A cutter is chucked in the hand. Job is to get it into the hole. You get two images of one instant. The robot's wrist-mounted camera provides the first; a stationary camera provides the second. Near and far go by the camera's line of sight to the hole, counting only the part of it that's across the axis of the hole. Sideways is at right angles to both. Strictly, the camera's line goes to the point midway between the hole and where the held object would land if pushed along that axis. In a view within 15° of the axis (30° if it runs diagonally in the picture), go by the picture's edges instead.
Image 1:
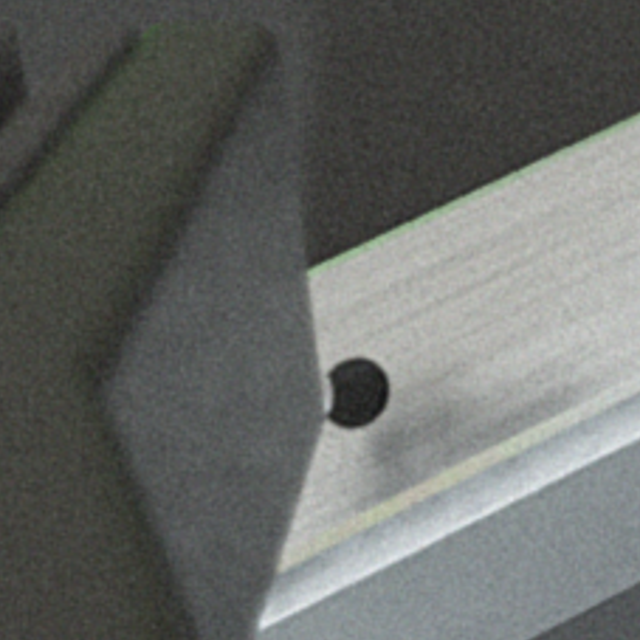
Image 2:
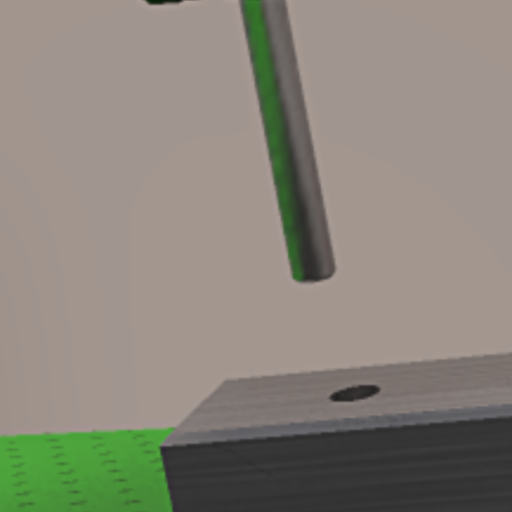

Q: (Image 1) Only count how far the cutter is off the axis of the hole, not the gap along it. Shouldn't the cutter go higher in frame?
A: Yes
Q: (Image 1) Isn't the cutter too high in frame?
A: No
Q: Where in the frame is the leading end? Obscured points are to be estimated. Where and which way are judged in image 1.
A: (300, 399)
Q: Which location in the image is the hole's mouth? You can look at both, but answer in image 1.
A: (354, 392)
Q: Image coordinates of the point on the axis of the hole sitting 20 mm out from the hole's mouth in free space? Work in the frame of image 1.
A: (277, 347)
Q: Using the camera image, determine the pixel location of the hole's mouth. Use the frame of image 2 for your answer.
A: (354, 393)
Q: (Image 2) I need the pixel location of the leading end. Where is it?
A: (315, 278)
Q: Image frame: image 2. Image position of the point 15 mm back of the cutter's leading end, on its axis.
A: (287, 132)
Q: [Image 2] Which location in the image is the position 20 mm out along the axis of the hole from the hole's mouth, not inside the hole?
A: (319, 204)
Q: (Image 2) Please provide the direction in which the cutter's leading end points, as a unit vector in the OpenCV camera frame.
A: [0.19, 0.94, 0.28]
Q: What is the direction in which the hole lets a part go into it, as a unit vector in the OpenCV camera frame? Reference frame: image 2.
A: [0.19, 0.94, 0.28]
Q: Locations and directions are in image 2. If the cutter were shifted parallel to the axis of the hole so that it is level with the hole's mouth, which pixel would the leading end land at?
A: (338, 400)
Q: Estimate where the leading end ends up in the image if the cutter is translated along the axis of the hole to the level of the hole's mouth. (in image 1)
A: (348, 424)
